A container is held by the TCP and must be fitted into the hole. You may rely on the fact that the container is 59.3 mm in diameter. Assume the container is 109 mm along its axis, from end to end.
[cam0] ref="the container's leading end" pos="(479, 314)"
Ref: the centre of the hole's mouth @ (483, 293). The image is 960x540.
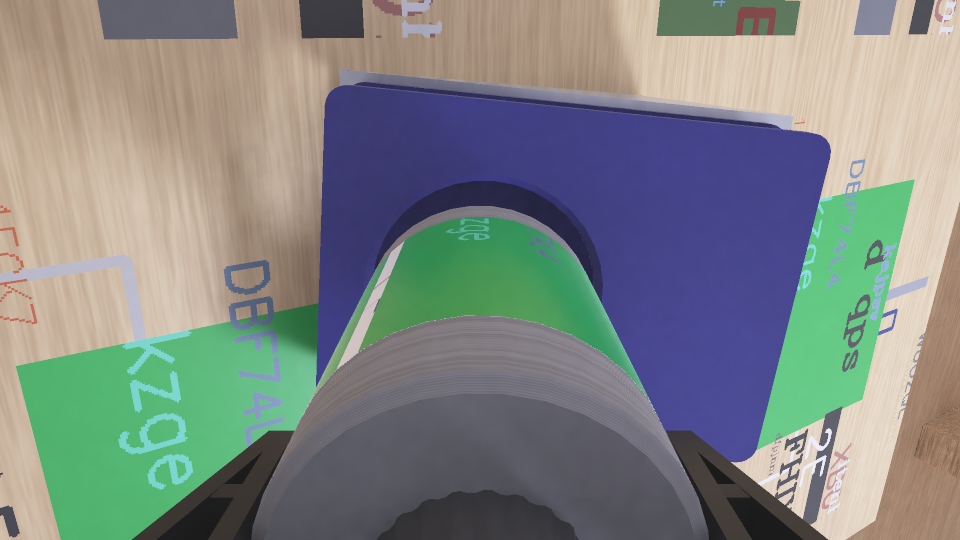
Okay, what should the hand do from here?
It's lined up and straight, so guide it straight in.

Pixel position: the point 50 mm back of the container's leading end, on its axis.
(480, 407)

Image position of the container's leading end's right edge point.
(584, 313)

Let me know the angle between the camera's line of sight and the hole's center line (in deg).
19°

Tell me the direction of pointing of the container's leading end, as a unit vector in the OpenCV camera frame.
[0.00, -0.30, 0.96]

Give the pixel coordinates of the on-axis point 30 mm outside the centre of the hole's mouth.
(484, 334)

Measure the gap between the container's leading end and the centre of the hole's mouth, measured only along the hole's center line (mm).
14.6 mm

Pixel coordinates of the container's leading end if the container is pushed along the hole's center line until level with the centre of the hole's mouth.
(479, 296)

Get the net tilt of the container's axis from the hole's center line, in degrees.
0°
